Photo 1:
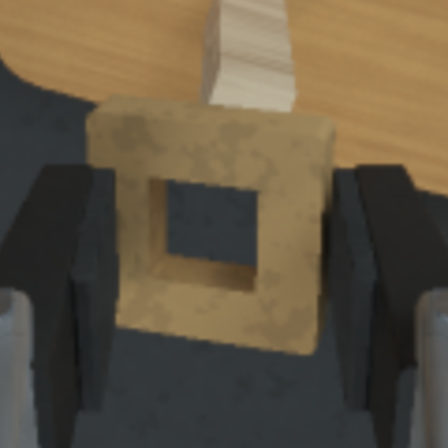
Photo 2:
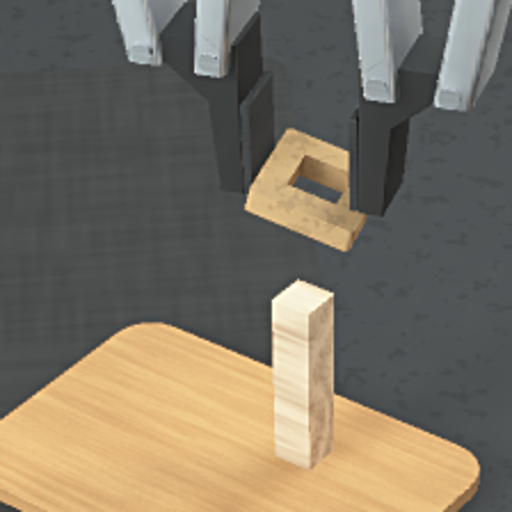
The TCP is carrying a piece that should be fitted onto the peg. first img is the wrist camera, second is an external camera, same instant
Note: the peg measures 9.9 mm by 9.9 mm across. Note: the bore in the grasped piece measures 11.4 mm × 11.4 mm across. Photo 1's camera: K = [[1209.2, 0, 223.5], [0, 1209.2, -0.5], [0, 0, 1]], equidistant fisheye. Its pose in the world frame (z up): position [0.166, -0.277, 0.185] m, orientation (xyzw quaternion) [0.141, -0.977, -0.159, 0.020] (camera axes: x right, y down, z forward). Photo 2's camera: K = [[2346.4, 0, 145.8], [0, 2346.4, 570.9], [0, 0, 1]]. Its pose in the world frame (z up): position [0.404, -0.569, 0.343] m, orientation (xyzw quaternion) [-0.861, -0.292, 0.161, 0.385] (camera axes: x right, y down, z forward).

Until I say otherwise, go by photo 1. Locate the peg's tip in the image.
[246, 118]

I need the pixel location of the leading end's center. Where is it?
[218, 212]

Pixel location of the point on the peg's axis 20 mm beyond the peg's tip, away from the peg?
[248, 193]

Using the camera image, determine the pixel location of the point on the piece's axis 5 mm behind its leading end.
[204, 232]

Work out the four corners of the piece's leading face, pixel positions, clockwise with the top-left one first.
[107, 91], [336, 115], [326, 328], [112, 297]

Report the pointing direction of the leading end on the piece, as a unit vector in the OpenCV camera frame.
[0.27, -0.24, 0.93]

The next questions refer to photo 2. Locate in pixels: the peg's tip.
[303, 297]

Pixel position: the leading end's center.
[314, 199]

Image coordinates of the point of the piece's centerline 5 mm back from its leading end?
[319, 182]

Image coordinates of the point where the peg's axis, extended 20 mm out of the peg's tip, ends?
[302, 220]

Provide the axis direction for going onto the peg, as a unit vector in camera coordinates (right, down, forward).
[0.05, 0.76, 0.65]

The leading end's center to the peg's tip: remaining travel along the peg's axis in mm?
26.3 mm

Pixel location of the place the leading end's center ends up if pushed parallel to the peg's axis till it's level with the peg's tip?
[315, 302]

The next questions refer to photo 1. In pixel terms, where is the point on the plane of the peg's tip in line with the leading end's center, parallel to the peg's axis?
[220, 110]

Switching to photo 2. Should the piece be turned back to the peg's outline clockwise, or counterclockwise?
clockwise

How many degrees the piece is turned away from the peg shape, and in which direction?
16° counterclockwise

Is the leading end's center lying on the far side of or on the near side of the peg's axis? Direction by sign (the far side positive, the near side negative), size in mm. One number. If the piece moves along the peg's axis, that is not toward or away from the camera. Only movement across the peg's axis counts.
-2.1

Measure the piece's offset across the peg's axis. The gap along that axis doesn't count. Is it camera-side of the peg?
Yes.

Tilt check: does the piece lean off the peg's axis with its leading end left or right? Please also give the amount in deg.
13 degrees left

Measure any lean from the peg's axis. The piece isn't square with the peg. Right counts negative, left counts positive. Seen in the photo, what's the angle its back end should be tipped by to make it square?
13°

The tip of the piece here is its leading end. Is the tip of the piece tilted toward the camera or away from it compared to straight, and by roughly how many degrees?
Away from the camera, 9°

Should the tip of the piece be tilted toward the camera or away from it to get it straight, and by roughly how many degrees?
Toward the camera, 9°

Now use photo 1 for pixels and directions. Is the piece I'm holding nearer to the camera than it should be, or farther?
It's nearer than it should be.

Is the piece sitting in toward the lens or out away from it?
in
